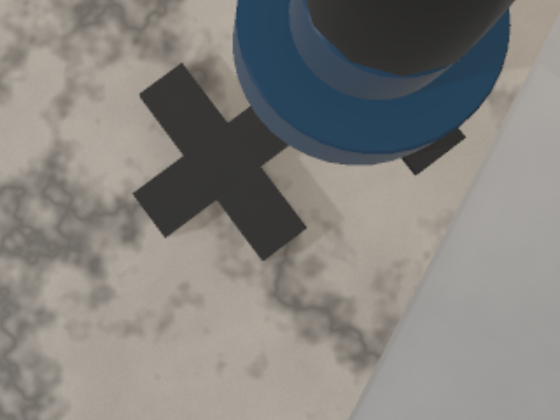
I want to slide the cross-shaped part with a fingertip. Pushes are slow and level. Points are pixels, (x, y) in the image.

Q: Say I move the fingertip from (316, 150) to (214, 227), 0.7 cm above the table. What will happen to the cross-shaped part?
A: It slides, and turns clockwise by about 40° (seen from above).
